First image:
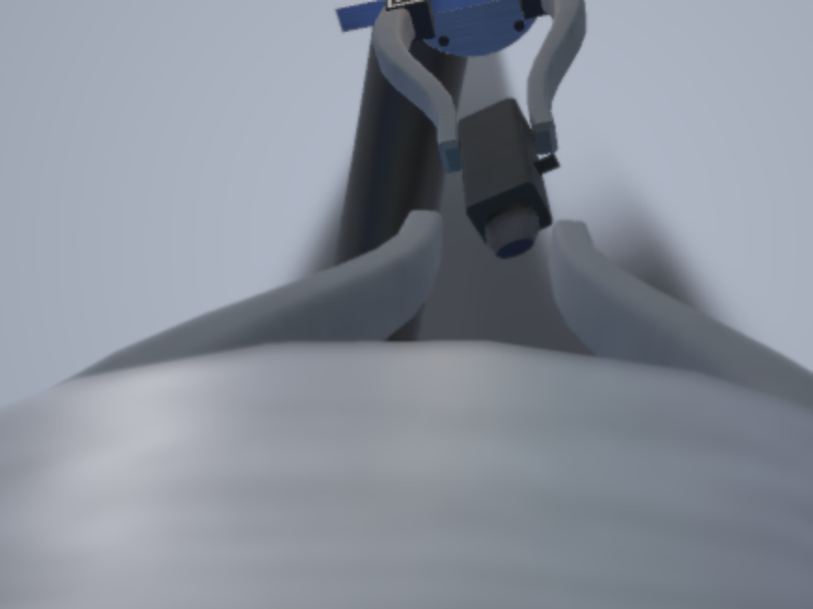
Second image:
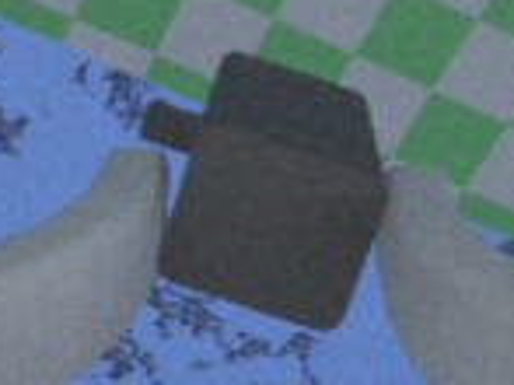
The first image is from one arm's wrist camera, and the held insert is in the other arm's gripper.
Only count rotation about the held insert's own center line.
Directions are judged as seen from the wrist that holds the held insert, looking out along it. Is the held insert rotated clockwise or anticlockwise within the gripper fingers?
clockwise
